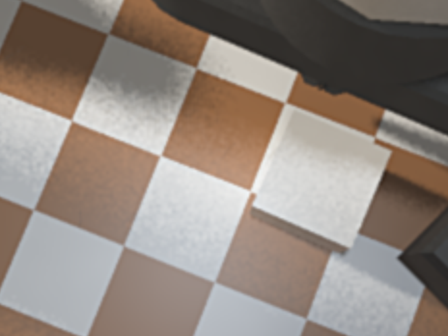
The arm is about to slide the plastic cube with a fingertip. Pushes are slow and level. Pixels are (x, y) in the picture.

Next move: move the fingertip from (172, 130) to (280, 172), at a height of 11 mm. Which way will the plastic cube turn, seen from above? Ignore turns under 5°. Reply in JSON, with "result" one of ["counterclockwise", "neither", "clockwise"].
{"result": "neither"}
